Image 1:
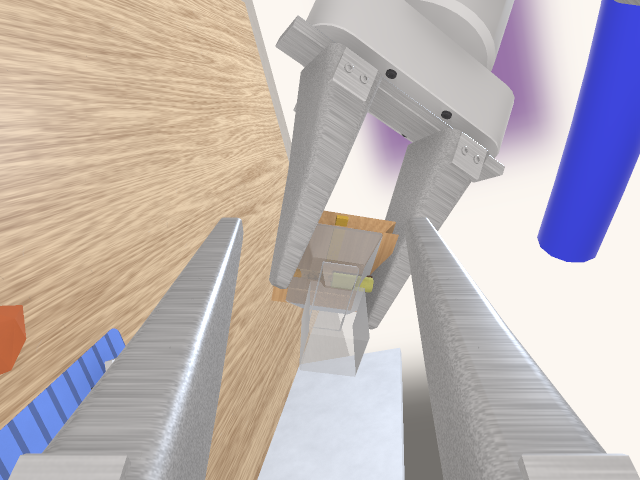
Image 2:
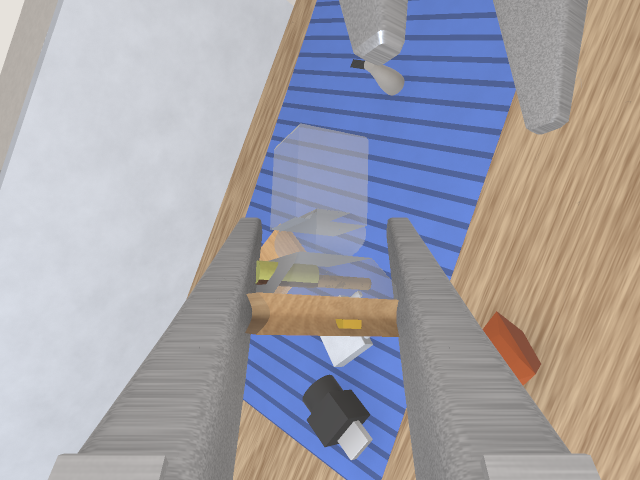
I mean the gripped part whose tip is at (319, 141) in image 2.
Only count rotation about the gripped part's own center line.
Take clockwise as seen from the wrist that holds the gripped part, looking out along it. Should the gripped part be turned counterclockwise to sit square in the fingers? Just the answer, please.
yes
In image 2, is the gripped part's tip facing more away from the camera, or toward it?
away
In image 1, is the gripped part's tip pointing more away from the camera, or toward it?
toward
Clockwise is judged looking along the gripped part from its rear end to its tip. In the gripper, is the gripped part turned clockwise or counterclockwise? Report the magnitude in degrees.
clockwise, 24.4°
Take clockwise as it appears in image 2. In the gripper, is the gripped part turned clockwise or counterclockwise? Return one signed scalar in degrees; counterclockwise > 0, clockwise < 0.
-24.4
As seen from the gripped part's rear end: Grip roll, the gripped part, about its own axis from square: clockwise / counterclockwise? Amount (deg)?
clockwise, 24.4°
